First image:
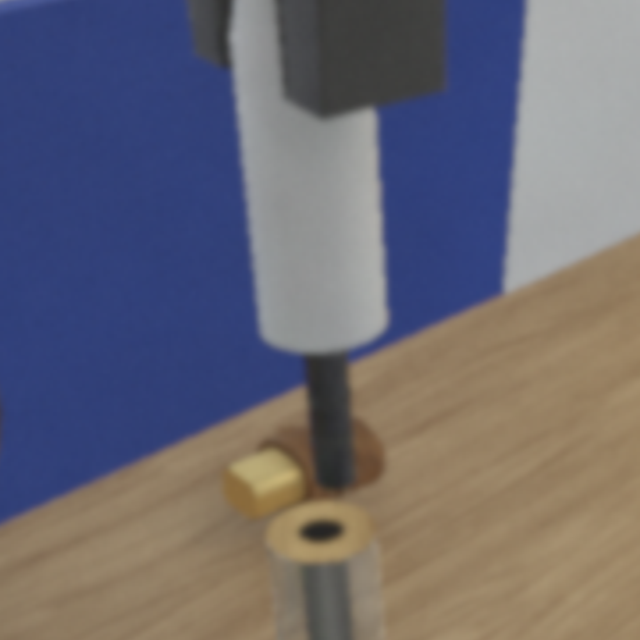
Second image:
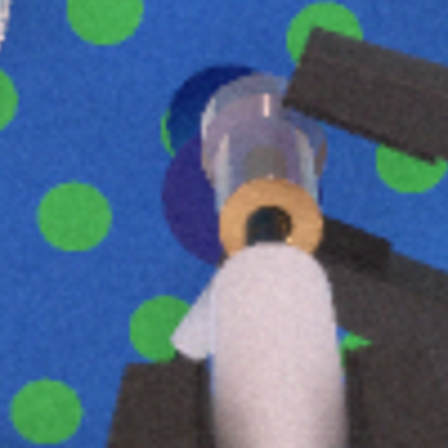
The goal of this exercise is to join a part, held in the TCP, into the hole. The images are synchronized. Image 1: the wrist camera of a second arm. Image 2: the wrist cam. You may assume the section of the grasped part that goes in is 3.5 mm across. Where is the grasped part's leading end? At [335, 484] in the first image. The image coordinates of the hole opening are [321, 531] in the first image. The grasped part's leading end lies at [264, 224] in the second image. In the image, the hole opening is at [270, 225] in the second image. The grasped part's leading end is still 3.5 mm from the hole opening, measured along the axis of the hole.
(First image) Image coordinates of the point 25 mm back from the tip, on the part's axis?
[312, 183]

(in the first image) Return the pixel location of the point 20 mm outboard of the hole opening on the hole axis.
[301, 302]

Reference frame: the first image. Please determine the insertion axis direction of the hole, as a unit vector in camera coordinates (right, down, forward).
[0.10, 0.84, 0.53]

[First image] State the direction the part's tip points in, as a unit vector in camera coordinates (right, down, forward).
[0.10, 0.84, 0.53]

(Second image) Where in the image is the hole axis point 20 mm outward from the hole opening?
[279, 332]

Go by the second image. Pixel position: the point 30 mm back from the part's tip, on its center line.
[278, 398]

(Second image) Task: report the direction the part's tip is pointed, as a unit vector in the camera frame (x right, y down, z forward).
[0.01, -0.39, 0.92]

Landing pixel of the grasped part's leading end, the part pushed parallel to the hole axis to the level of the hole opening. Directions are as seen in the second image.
[263, 207]

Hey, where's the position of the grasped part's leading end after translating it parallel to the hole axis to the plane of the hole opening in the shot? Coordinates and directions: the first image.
[338, 522]

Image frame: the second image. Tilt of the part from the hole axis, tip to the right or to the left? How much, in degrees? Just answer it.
0.0°

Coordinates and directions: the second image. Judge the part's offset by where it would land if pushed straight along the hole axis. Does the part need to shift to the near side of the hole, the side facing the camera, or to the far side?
far

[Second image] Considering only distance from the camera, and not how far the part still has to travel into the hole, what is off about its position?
It is too close to the camera
